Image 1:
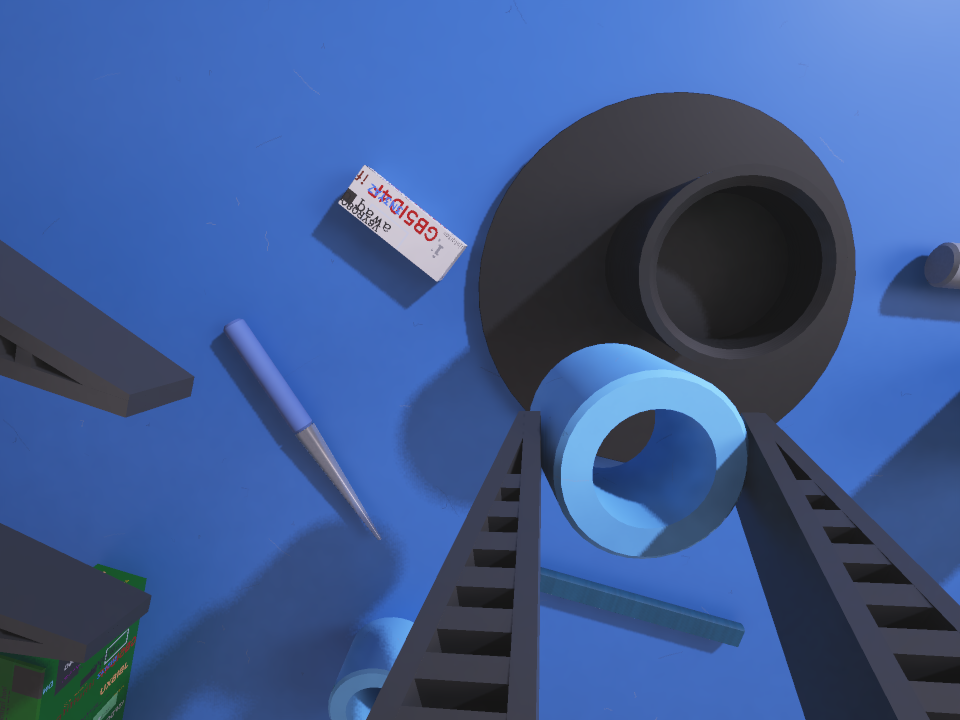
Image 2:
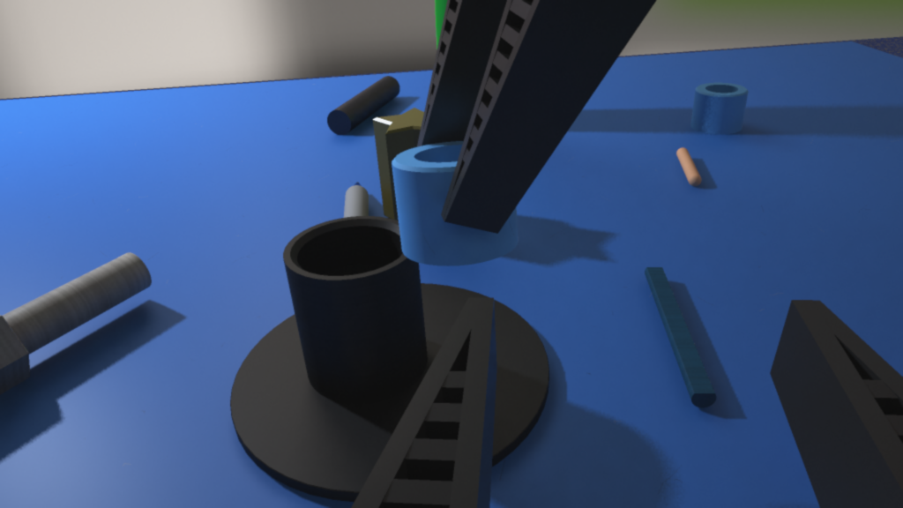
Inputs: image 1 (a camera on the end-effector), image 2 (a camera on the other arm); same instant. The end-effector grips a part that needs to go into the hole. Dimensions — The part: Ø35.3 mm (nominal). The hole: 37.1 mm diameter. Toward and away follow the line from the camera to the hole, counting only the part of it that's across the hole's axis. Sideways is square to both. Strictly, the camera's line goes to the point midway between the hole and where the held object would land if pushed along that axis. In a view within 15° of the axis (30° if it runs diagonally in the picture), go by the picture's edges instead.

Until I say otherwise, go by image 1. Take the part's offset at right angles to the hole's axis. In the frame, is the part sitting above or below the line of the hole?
Below

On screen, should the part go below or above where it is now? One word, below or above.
above

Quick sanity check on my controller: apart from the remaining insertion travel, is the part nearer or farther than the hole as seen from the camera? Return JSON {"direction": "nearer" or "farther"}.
{"direction": "nearer"}

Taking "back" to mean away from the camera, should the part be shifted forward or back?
back

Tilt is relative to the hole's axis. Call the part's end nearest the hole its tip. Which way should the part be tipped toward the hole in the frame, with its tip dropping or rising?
rising

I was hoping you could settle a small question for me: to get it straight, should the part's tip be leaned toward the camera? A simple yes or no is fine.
No
